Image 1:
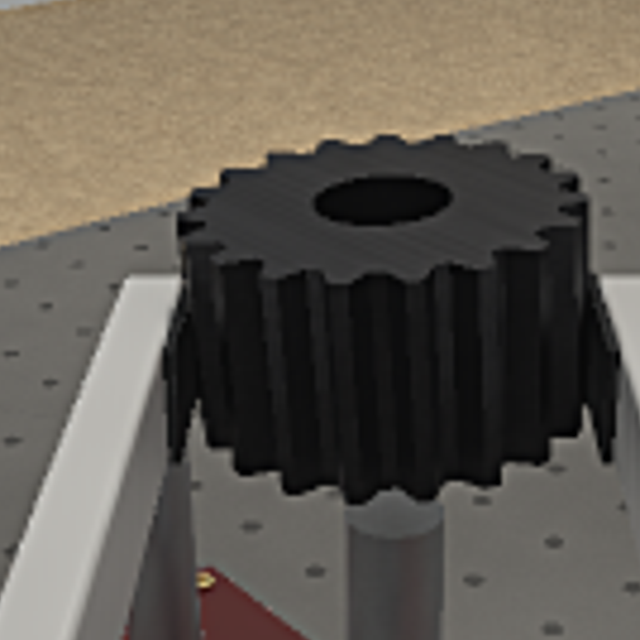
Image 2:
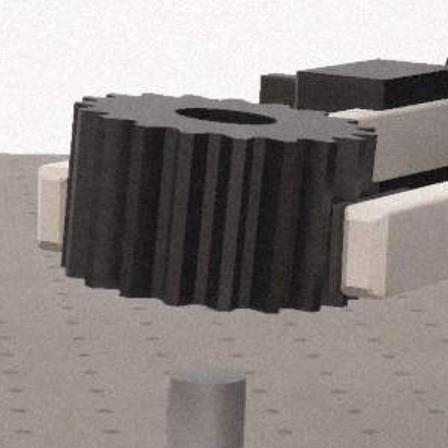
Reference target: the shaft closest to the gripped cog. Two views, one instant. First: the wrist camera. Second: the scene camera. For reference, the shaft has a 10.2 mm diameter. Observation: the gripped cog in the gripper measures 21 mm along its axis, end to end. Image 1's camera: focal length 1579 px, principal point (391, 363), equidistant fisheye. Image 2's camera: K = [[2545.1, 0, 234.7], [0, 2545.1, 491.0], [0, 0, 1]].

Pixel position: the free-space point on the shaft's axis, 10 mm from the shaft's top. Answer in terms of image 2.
(209, 298)
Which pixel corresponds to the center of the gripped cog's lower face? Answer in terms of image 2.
(210, 280)
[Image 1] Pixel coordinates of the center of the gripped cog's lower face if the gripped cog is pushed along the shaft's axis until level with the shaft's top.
(394, 512)
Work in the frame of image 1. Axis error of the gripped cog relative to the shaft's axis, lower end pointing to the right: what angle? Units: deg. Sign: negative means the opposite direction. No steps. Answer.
3
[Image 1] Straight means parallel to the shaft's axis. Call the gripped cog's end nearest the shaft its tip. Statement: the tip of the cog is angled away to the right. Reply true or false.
true
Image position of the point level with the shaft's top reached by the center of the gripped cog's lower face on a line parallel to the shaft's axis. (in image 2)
(207, 374)
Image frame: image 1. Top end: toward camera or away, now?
toward
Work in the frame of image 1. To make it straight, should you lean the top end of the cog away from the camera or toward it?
away
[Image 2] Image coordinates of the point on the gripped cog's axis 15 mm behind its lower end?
(221, 163)
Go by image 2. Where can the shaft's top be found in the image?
(207, 374)
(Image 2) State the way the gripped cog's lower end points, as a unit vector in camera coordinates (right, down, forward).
[-0.10, 0.96, 0.27]
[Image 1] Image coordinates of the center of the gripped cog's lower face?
(394, 401)
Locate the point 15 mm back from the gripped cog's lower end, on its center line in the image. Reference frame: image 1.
(385, 259)
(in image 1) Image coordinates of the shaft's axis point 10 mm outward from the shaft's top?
(394, 423)
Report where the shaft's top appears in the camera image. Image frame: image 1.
(394, 512)
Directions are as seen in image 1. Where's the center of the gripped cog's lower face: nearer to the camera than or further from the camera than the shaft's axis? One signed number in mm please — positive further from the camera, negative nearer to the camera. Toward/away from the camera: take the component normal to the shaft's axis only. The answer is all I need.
0.0
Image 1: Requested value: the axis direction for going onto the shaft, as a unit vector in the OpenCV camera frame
[0.00, 0.91, 0.42]
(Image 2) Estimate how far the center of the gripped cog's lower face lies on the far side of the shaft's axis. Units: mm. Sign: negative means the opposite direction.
0.0
